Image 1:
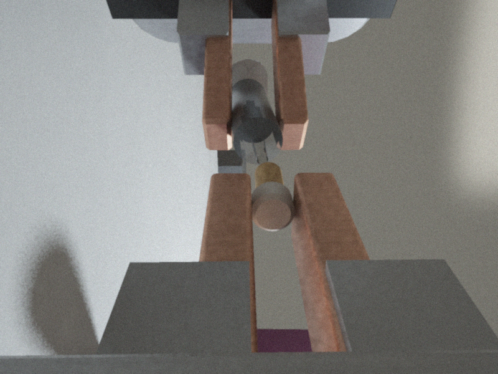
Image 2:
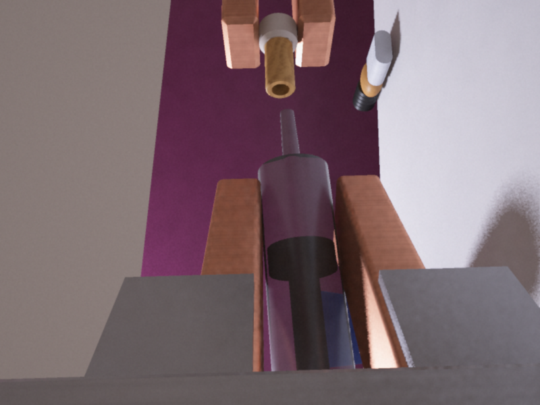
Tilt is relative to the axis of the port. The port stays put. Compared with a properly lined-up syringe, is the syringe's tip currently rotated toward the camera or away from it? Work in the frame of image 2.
The tip is rotated 2° toward the camera.
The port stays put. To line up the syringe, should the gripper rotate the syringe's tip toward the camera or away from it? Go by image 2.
Rotate the tip 2° away from the camera.
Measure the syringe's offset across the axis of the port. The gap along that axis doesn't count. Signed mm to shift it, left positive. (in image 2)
1.4 mm
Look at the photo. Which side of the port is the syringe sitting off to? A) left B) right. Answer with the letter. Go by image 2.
B
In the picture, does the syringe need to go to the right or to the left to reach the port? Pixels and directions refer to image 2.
It needs to go to the left.
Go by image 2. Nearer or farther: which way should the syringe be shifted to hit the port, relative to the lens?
Farther
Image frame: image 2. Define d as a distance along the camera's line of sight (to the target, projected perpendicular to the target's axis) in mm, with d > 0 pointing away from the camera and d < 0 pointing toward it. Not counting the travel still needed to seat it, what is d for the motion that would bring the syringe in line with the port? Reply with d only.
0.9
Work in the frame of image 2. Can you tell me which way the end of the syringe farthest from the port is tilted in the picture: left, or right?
Right
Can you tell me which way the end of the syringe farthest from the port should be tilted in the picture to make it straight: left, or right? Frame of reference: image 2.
Left
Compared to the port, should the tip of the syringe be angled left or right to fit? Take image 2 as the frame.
Right.
